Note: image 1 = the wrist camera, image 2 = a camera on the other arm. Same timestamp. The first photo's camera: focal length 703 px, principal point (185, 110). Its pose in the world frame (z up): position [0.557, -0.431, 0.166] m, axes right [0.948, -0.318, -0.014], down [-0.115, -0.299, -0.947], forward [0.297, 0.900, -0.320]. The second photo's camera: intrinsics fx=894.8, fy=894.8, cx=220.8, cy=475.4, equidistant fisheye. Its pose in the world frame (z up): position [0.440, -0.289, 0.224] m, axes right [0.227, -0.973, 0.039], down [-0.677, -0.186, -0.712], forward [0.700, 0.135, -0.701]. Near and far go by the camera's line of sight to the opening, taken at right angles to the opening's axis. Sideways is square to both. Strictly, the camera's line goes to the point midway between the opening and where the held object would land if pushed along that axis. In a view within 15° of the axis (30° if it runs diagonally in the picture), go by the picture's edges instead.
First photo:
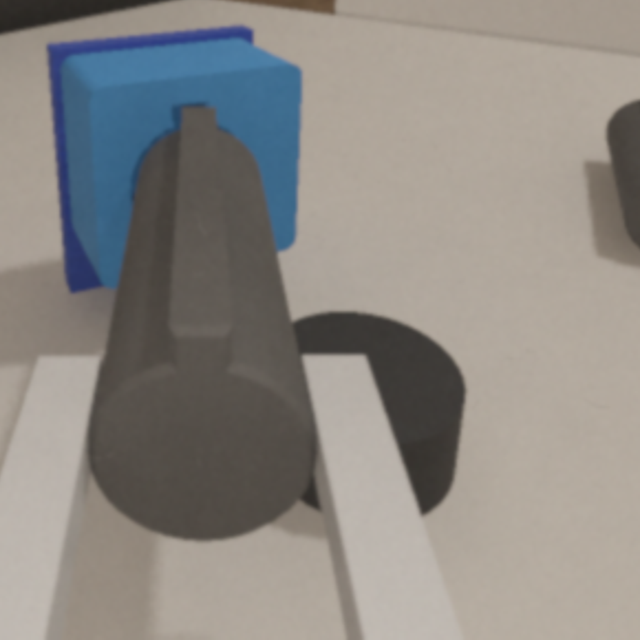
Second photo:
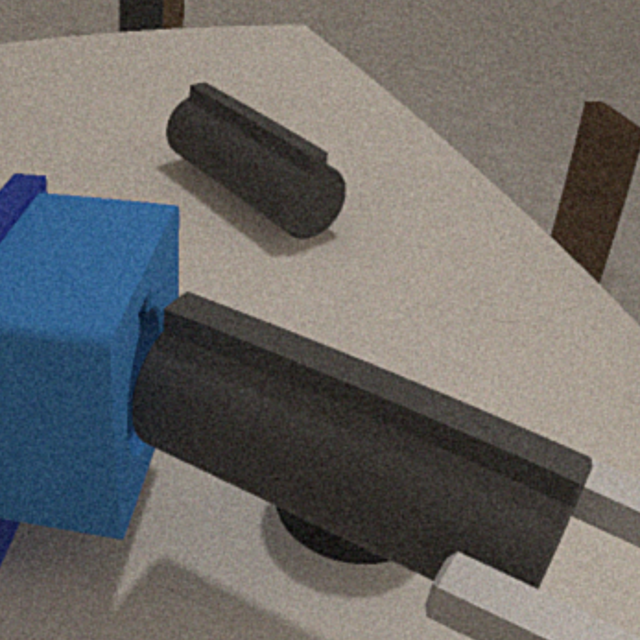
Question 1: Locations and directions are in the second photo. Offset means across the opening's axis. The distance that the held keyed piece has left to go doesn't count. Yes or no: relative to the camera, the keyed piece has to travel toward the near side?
No

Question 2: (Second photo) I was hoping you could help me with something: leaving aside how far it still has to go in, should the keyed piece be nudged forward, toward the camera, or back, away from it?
back

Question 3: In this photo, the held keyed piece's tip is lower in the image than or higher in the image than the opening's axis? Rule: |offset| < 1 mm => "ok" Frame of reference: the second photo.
Higher

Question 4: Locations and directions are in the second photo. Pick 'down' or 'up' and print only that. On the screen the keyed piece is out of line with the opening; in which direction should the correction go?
down

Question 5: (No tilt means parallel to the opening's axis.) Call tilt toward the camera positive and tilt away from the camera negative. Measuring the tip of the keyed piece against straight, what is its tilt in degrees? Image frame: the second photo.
-18°

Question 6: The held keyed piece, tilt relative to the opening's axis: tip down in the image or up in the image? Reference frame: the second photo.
Up

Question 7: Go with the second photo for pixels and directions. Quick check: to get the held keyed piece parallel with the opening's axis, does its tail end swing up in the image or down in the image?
Up

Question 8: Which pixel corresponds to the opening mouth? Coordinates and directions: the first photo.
(191, 181)

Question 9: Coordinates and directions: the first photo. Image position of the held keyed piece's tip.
(199, 183)

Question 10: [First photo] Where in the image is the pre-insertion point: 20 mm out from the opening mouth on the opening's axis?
(215, 207)

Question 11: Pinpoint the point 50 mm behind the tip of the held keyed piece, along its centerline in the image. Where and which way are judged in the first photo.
(200, 266)

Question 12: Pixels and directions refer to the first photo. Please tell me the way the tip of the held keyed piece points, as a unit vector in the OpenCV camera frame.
[0.02, -0.32, 0.95]

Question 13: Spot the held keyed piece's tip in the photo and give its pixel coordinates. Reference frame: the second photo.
(171, 377)

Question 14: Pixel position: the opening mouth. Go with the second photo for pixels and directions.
(146, 381)

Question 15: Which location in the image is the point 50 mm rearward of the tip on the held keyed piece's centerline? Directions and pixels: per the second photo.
(334, 448)

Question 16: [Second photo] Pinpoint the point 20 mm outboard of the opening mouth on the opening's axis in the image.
(217, 391)

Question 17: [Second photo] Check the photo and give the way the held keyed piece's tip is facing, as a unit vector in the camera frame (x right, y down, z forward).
[-0.84, -0.40, 0.36]

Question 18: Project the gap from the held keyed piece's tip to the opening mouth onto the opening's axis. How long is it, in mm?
7 mm

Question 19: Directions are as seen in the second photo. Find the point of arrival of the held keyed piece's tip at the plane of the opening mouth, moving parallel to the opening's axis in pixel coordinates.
(146, 373)

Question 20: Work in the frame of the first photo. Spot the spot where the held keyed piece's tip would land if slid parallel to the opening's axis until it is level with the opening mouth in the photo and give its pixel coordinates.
(191, 174)

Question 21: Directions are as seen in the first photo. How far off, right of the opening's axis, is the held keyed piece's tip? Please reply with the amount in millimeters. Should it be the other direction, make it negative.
2

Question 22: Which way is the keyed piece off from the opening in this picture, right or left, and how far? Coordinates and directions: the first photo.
Right, 2 mm
